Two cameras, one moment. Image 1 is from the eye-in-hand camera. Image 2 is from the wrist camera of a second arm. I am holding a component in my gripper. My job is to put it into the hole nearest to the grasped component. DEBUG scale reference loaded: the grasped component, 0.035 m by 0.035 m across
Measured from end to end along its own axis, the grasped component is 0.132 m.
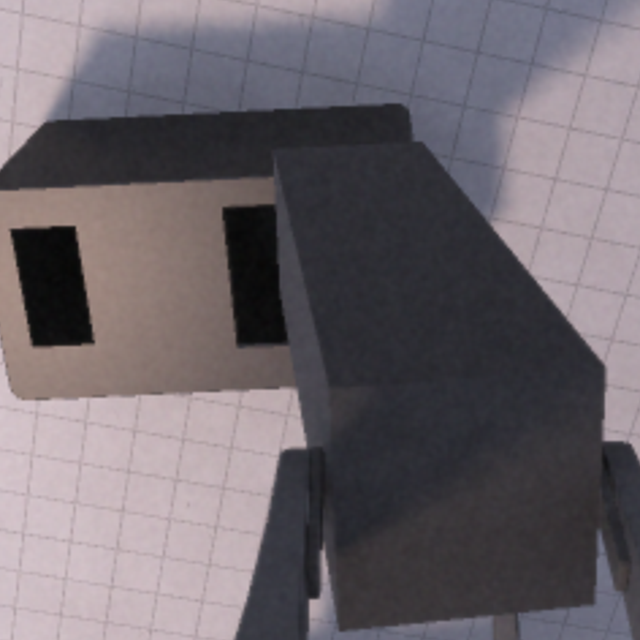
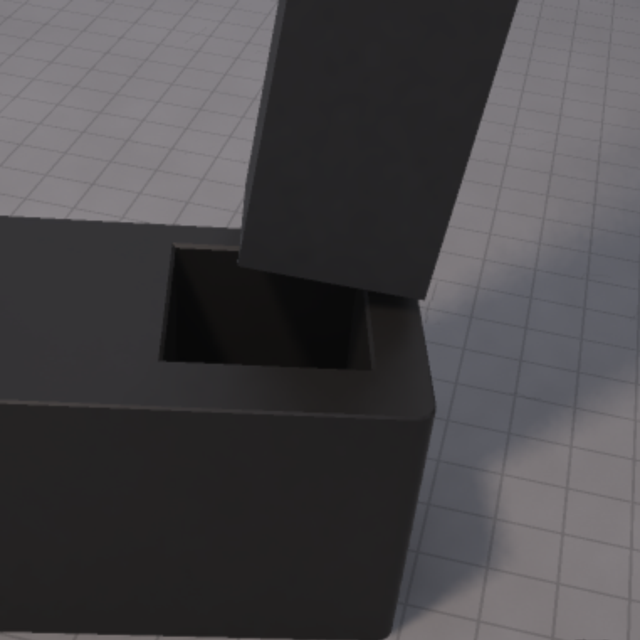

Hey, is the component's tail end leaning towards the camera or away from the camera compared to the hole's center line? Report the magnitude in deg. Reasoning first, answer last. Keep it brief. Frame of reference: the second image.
If it were straight, the component would be seen about 59° from end-on
It's seen about 64° from end-on
Its tail end leans 64 - 59 = 5° away from the camera, so its tip points towards the camera
So: Away, 5 degrees
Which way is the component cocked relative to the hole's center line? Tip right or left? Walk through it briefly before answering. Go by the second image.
Tip at (330, 238)
30 mm back along its center line: (367, 87)
If it were straight, that would be at (345, 89)
The difference has a component of 21.6 px right
At about 5.66 px/mm, that's 21.6 / 5.66 = 3.8 mm
Its tail end leans asin(3.8 / 30) = 7° that way, so its tip points left
So: Left
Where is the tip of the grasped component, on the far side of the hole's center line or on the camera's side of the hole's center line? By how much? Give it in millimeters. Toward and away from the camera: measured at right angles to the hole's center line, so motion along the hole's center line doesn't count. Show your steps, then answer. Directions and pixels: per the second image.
The second image: tip at (330, 238), hole at (268, 303)
The first image: tip at (350, 218), hole at (306, 275)
Let g be the gap along the axis, d the offset away from the second image's camera, and s the offset to the right in the second image
s ≈ 10.8 mm
In the second image it looks 13.1 mm out along the axis: 0.82 g + 0.57 d - 0.02 s = 13.1
In the first image it looks -14.7 mm out along the axis: 0.4 g - 0.91 d - 0.11 s = -14.7
Solving: g = 4.5 mm, d = 16.8 mm
So: Far side, 16.8 mm
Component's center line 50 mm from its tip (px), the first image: (379, 288)
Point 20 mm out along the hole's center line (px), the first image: (302, 310)
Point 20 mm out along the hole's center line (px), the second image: (273, 206)
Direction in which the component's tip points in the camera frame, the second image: [-0.21, 0.75, 0.62]
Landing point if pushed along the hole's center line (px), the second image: (328, 258)
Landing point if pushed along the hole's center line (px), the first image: (350, 211)
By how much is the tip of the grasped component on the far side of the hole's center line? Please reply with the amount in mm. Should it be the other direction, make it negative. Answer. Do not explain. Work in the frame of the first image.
-17.6
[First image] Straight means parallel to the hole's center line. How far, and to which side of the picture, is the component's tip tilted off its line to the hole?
7° to the left
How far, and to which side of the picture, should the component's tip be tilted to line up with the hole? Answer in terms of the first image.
7° to the right
